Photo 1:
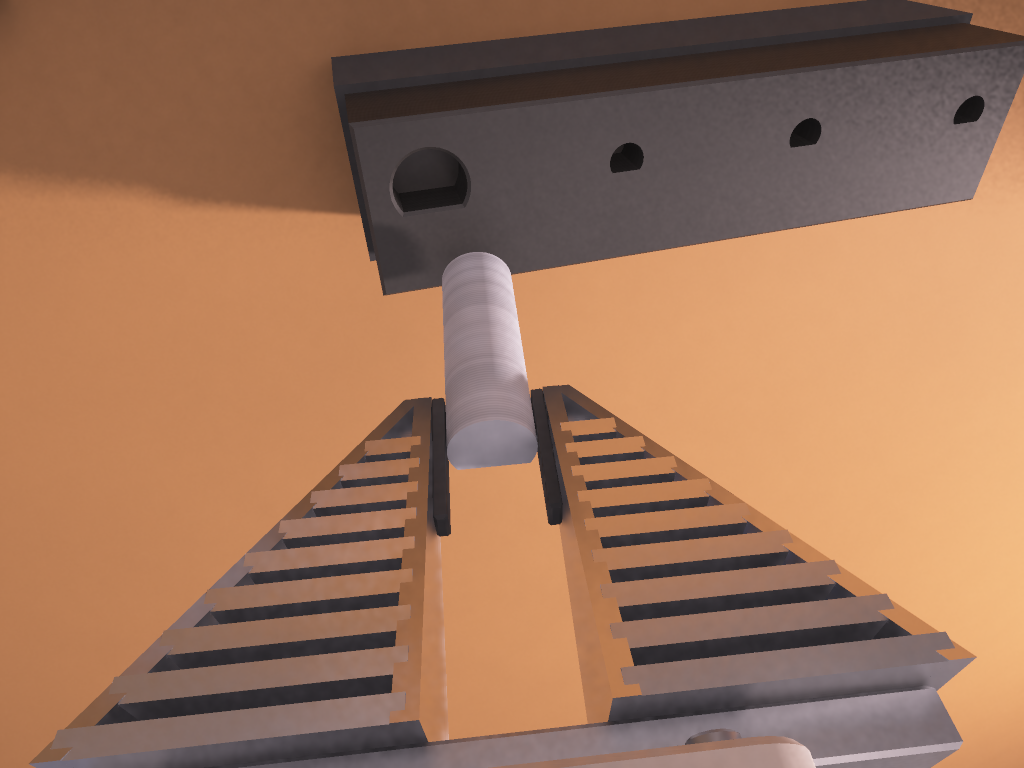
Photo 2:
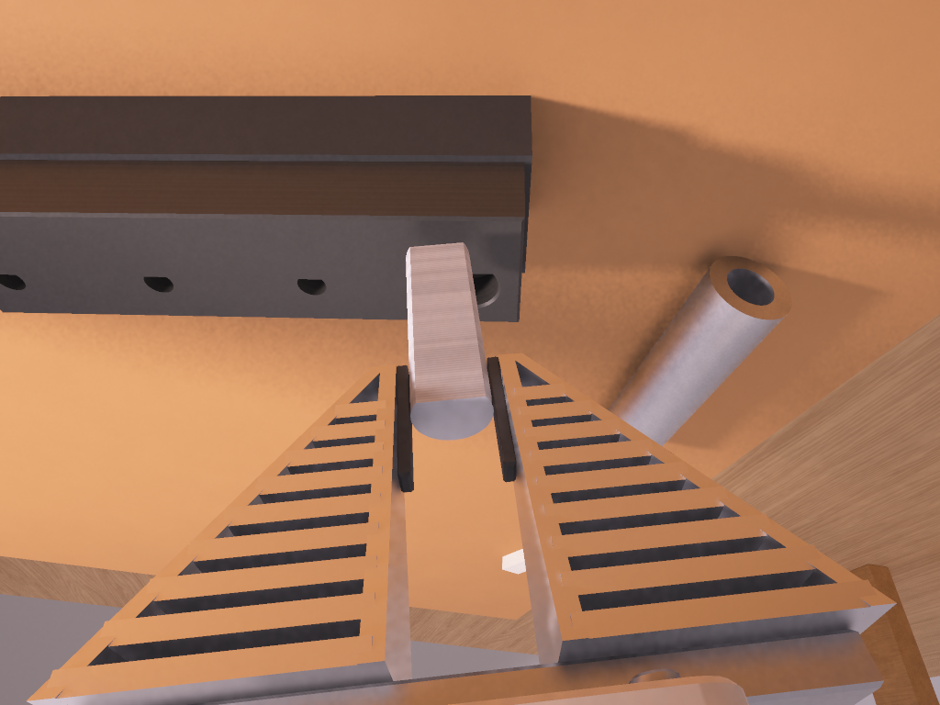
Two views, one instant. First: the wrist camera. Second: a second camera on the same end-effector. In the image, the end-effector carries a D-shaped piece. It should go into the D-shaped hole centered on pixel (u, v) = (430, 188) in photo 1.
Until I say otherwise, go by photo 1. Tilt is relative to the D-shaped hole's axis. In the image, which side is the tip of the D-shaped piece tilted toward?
Right
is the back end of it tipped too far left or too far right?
left
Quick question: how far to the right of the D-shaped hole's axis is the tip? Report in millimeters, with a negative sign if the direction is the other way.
1.8
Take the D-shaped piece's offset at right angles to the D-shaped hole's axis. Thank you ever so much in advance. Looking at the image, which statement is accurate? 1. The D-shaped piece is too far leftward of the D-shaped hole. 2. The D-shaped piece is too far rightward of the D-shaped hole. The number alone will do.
2
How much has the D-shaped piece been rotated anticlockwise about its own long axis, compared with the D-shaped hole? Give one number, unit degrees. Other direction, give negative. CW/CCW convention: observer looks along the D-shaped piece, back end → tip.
0.3
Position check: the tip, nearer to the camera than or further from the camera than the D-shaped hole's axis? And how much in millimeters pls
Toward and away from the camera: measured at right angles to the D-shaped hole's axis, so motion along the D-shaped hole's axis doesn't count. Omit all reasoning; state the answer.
further, 18.3 mm
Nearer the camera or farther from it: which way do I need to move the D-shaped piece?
Nearer the camera.
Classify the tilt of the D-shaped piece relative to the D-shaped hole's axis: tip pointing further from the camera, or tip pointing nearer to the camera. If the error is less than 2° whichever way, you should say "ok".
nearer
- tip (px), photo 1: (476, 281)
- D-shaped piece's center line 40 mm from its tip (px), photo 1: (490, 429)
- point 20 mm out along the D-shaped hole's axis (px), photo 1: (446, 230)
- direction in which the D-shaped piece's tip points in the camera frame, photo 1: [-0.09, -0.71, 0.70]
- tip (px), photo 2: (437, 259)
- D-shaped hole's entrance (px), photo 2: (469, 287)
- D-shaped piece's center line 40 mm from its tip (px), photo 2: (450, 396)
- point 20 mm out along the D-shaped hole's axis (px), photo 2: (464, 349)
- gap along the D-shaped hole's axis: 8.3 mm
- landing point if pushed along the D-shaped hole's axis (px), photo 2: (440, 234)
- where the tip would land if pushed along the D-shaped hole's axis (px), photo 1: (469, 263)
